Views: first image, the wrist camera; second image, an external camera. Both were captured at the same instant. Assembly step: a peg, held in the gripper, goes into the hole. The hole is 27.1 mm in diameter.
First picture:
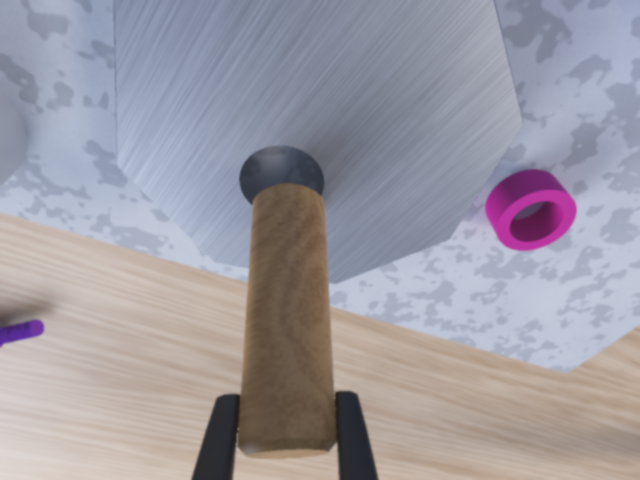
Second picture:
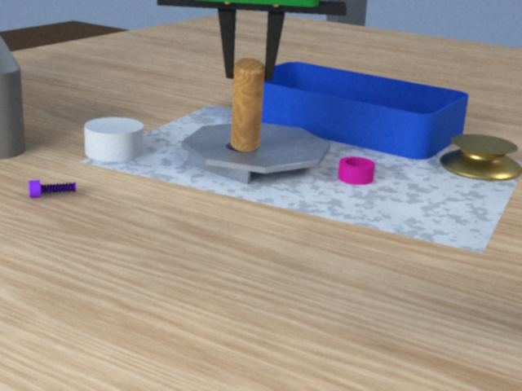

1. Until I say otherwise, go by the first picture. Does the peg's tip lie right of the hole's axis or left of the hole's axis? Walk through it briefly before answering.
Tip at [289, 202], hole at [282, 183]
Gap along the axis ≈ 2.9 mm
Pushed straight in, it lands at [289, 197]
Its miss has a component of 8.1 px right
Scale that way ≈ 3.11 px/mm
Offset = 8.1 / 3.11 = 2.6 mm
So: right
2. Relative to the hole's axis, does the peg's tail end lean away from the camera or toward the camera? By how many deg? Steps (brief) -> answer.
If it were straight, the peg would be seen about 36° from end-on
It's seen about 53° from end-on
Its tail end leans 53 - 36 = 17° away from the camera, so its tip points toward the camera
So: away, 17°
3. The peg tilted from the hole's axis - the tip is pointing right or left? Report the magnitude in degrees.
left, 2°
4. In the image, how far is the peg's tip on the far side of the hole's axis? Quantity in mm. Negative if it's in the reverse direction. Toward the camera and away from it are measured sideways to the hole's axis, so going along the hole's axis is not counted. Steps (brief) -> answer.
The first picture: tip at [289, 202], hole at [282, 183]
The second picture: tip at [245, 145], hole at [242, 146]
Let g be the gap along the axis, d the offset away from the first picture's camera, and s the offset to the right in the first picture
s ≈ 2.6 mm
In the first picture it looks 5.8 mm out along the axis: 0.55 g + 0.83 d - 0.01 s = 5.8
In the second picture it looks 1.1 mm out along the axis: 0.95 g - 0.31 d - 0.04 s = 1.1
Solving: g = 2.9 mm, d = 5.1 mm
So: 5.1
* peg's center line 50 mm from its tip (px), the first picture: [288, 355]
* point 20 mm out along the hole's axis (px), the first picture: [279, 222]
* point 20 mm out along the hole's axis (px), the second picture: [243, 122]
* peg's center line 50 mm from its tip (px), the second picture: [248, 91]
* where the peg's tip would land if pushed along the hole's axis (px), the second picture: [245, 148]
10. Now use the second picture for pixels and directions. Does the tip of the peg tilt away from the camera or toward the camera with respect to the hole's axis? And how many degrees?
away, 17°
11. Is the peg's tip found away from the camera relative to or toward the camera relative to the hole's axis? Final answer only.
toward
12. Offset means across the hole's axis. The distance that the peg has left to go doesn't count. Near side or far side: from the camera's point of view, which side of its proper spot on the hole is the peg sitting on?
Near side
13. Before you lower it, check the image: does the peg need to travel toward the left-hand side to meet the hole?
Yes
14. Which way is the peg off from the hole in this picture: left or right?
right
